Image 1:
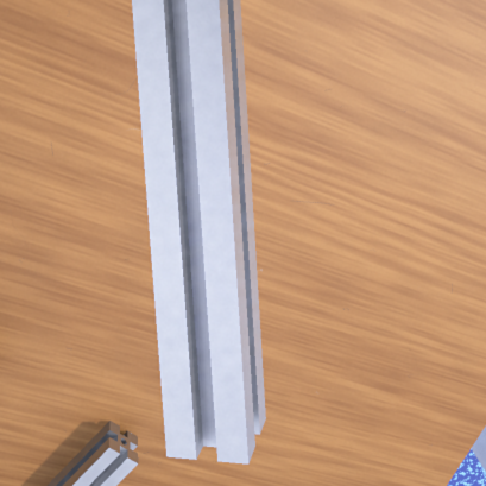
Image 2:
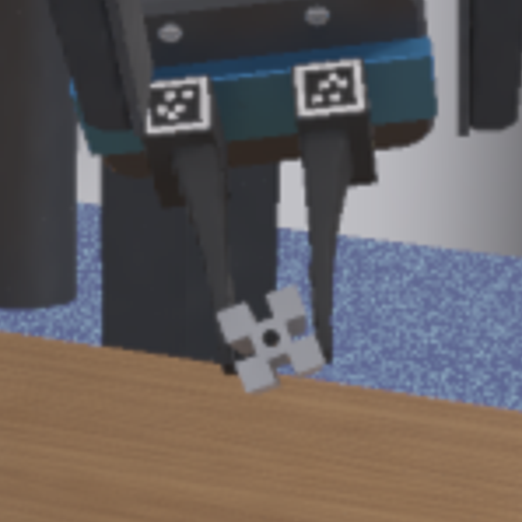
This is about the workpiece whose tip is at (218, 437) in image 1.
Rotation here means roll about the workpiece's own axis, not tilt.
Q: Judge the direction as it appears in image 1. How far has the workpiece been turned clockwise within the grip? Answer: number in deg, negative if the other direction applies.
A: 14

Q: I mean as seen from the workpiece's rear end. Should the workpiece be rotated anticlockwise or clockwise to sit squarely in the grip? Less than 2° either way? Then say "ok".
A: Anticlockwise

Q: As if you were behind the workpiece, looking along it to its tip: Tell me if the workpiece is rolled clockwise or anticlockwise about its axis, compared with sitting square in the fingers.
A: Clockwise
